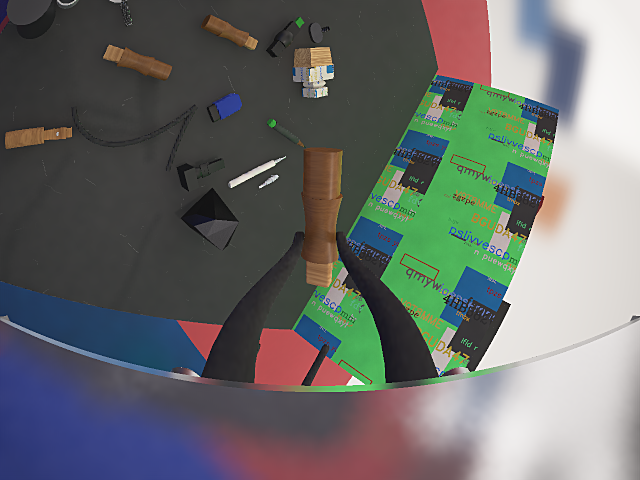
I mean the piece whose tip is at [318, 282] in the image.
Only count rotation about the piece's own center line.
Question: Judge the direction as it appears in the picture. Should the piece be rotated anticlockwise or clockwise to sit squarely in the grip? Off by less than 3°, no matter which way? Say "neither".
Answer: Anticlockwise
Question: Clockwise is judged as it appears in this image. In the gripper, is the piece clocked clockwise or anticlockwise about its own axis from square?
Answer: Clockwise
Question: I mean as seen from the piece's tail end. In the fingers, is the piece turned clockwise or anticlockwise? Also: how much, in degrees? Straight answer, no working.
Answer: 20° clockwise
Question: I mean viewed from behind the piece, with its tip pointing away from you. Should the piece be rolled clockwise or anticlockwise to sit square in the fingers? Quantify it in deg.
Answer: 20° anticlockwise
